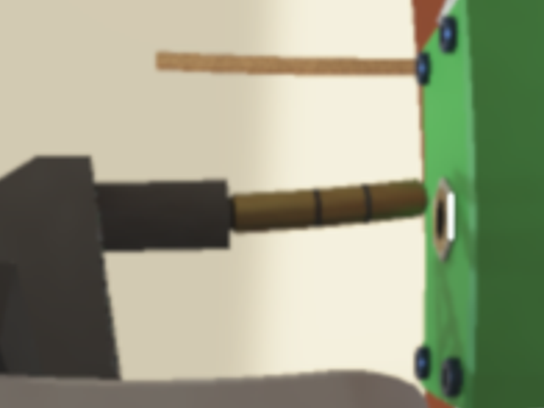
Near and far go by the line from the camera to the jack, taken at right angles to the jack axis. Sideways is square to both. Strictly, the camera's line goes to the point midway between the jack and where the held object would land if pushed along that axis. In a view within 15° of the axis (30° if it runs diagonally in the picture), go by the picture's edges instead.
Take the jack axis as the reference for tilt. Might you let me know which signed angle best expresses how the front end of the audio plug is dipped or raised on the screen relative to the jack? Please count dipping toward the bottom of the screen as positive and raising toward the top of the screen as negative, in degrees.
-6°
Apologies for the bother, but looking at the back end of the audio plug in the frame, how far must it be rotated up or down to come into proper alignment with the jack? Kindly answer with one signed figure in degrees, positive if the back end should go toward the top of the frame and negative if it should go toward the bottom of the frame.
+6°
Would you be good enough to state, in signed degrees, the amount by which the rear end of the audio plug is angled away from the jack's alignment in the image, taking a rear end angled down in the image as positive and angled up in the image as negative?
+6°
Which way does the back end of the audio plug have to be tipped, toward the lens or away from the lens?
Away from the lens
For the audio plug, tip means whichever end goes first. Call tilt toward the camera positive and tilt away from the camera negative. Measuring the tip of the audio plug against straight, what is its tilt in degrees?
-5°
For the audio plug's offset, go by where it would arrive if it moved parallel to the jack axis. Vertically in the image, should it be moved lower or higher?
Lower
